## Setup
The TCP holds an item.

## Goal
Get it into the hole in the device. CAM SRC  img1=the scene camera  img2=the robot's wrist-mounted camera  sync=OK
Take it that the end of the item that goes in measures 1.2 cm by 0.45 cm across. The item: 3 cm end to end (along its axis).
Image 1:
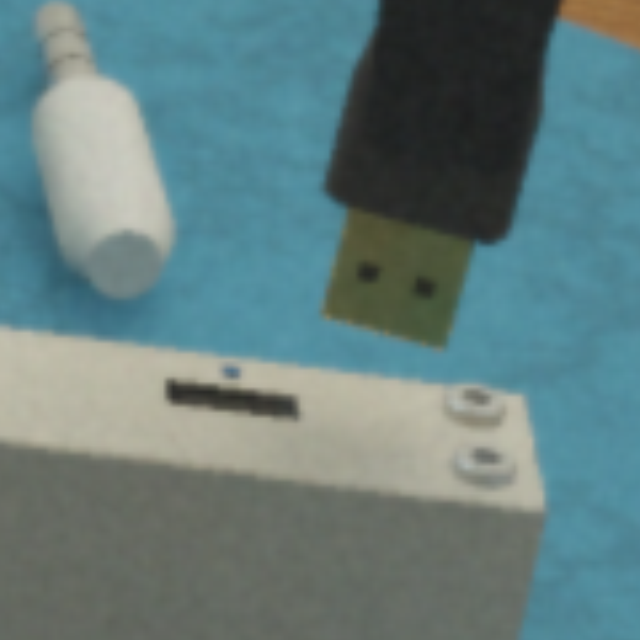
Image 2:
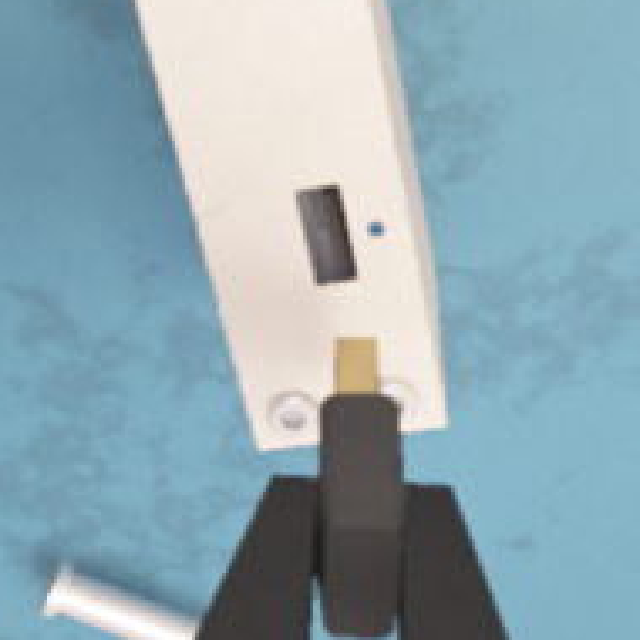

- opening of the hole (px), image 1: (232, 399)
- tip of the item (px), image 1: (385, 325)
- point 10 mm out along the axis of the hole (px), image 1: (250, 304)
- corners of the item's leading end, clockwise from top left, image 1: (325, 298), (451, 333), (445, 352), (318, 317)
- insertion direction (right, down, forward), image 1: [-0.13, 0.89, 0.45]
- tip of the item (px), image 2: (354, 378)
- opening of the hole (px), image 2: (327, 236)
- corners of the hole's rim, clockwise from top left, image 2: (292, 190), (339, 182), (360, 280), (315, 287)
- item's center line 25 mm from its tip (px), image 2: (360, 547)
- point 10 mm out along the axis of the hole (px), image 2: (325, 286)
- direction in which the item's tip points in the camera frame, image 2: [0.07, -0.60, 0.80]
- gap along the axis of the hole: 9.3 mm
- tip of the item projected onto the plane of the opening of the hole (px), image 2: (354, 330)
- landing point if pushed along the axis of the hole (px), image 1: (367, 413)

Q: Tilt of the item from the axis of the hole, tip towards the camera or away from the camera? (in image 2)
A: towards

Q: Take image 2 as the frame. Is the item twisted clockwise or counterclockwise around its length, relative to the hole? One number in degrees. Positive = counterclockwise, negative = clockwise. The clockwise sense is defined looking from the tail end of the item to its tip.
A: -12.0

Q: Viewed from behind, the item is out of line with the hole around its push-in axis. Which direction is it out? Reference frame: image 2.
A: Clockwise

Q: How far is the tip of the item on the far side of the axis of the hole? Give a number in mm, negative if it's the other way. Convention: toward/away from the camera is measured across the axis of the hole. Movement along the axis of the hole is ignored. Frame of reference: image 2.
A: 12.3

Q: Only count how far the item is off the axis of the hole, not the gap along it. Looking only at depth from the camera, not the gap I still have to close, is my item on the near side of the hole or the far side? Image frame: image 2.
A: It's on the far side.
